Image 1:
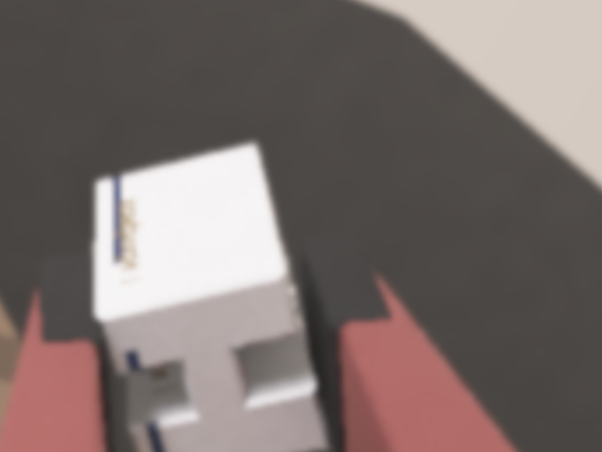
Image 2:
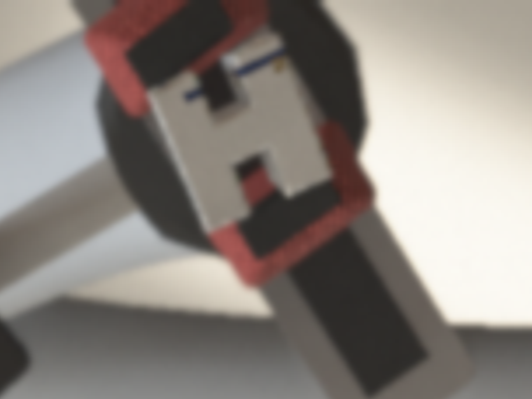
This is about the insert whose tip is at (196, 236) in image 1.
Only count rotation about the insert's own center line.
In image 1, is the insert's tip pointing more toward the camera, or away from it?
Away
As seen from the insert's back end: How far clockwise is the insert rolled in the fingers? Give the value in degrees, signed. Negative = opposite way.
-10.8
